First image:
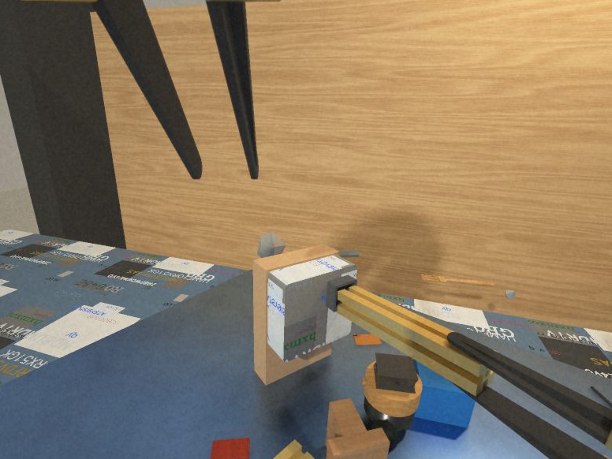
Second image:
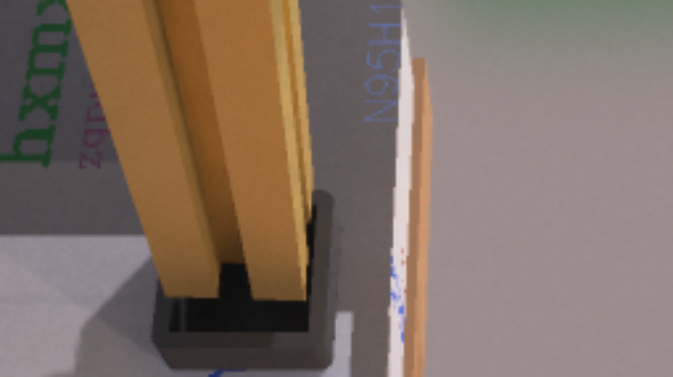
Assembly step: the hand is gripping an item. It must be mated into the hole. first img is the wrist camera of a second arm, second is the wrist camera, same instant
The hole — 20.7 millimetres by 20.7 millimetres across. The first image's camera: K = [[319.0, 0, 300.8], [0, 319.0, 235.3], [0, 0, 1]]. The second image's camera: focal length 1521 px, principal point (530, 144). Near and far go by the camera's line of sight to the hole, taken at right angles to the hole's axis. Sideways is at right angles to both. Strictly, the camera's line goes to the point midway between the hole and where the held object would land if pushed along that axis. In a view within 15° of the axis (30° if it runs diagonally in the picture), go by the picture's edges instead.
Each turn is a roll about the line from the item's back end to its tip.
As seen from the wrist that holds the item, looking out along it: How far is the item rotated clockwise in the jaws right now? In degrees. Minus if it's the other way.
0
